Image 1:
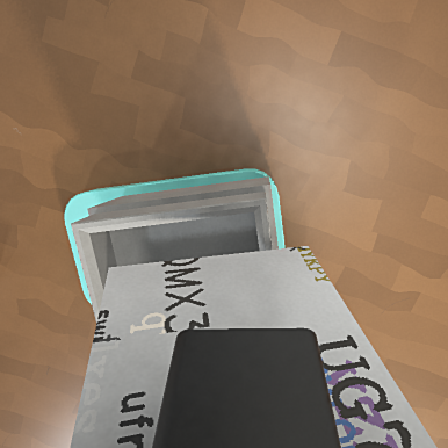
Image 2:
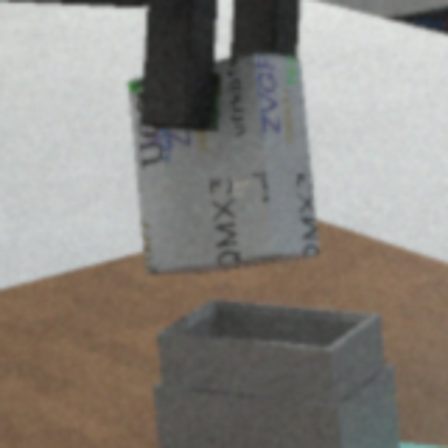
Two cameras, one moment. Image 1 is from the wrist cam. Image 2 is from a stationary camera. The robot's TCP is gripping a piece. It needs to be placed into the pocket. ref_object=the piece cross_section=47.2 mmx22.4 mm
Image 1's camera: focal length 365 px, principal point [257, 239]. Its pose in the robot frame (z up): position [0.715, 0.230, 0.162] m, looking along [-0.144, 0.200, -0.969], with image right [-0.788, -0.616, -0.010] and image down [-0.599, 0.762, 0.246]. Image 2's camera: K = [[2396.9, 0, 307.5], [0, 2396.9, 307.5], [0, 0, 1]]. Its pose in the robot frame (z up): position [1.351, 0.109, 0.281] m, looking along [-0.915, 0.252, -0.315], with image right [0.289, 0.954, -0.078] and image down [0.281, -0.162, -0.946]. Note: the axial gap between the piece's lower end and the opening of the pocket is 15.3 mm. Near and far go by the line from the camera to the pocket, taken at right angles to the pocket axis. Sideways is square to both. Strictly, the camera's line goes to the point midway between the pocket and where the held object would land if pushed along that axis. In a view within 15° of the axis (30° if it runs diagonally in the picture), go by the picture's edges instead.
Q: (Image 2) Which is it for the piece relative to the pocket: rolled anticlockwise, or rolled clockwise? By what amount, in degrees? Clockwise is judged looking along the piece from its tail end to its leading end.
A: Clockwise, 7 deg
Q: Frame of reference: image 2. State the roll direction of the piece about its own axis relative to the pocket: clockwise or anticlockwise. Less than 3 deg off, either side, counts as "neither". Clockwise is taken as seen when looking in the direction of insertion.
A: Clockwise
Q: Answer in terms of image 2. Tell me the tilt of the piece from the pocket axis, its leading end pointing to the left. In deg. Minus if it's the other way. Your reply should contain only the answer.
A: 0
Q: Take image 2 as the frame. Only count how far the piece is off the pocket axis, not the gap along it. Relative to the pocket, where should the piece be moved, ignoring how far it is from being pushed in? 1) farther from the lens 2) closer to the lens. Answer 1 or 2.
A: 2
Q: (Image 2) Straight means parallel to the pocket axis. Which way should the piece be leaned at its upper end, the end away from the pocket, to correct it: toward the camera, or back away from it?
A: Toward the camera
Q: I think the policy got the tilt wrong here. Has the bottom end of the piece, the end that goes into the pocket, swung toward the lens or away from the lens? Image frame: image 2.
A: toward
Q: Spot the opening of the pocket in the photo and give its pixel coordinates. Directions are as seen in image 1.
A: [177, 264]
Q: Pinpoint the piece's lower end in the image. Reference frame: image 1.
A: [215, 290]
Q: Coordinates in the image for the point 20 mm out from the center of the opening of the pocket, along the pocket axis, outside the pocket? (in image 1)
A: [158, 290]
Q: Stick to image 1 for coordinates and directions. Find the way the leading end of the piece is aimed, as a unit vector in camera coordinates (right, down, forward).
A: [-0.22, -0.50, 0.84]
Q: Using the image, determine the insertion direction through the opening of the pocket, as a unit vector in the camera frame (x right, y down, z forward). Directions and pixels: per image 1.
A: [0.01, -0.25, 0.97]
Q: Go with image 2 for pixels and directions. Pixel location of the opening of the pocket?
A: [268, 323]
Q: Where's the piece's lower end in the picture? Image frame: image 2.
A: [232, 265]
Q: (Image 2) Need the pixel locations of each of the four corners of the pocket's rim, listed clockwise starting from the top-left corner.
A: [174, 329], [216, 303], [363, 316], [324, 344]
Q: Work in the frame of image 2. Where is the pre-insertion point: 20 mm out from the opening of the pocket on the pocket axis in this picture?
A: [262, 257]
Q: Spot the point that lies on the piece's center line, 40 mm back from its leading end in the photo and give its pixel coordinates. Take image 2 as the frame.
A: [219, 129]
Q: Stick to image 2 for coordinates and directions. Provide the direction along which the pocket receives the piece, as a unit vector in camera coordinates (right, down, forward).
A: [0.08, 0.95, 0.32]
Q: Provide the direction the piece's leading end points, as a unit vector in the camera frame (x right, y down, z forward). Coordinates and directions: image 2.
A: [0.10, 0.99, -0.05]
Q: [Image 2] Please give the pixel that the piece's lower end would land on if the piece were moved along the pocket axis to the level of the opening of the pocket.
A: [236, 315]
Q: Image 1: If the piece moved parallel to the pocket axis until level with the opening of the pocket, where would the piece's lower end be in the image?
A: [221, 270]
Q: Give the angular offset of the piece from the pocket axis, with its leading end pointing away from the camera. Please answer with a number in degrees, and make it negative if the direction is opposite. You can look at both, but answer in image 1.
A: -9
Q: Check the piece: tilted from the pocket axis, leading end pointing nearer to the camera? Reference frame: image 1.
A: Yes
